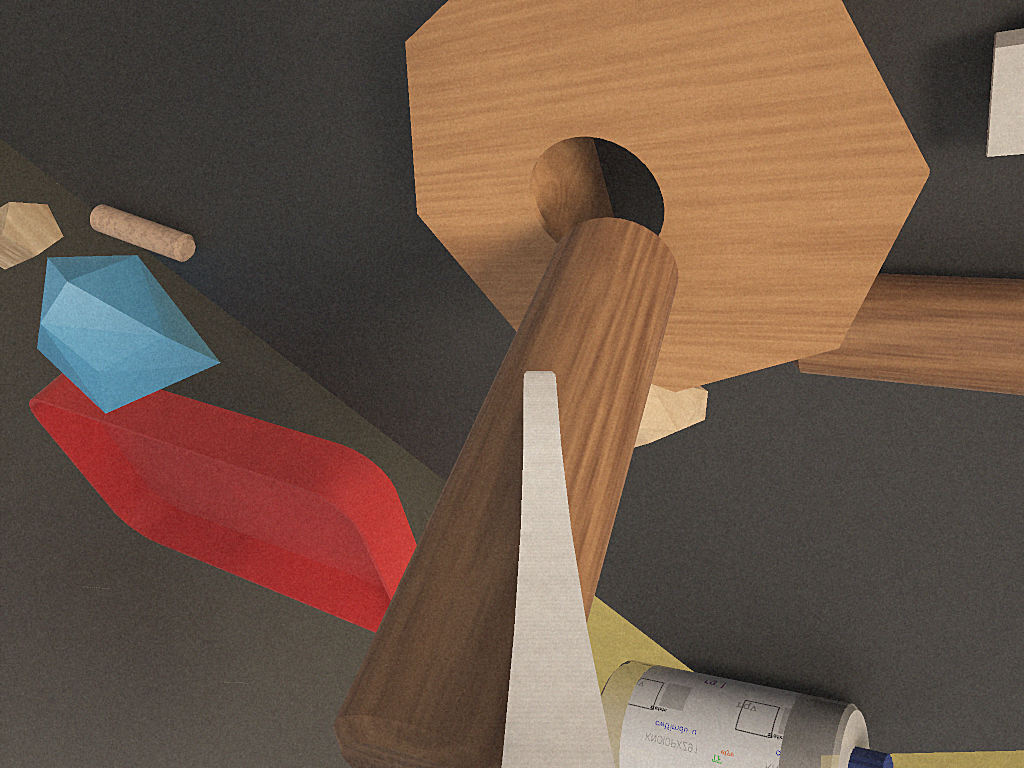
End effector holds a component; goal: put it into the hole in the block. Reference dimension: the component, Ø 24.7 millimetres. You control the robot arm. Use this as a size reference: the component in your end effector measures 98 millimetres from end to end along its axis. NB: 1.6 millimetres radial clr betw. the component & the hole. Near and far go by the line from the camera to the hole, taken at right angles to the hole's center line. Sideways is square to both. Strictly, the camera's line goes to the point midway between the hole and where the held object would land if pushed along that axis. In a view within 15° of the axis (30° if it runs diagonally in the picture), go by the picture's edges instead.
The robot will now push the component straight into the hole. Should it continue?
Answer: No. Swing the component's rear end 6.0 degrees to the left and 3.5 degrees away from the viewer, pivoting on its tip. Shift the component 10 mm to the left and 5 mm toward the viewer. Then slide it straight in.

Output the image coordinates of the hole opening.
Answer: (594, 203)

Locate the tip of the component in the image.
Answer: (616, 266)

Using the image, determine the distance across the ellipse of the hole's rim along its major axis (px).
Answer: 143

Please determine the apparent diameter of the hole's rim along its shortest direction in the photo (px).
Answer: 116

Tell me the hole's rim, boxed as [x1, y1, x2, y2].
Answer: [529, 136, 664, 262]

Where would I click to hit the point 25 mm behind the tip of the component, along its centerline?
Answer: (585, 350)

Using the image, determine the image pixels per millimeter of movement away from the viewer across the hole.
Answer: 4.2

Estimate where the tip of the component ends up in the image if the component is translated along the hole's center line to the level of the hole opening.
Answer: (626, 249)

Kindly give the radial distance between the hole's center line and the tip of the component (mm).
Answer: 11
